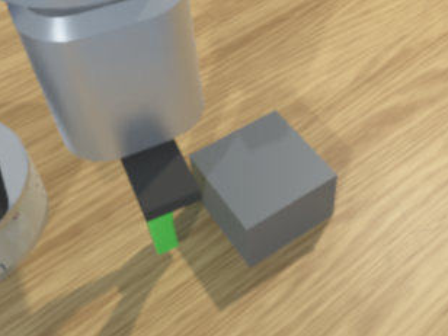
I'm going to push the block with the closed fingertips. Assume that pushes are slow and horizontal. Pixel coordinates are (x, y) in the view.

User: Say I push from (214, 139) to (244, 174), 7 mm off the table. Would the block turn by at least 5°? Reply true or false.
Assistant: false
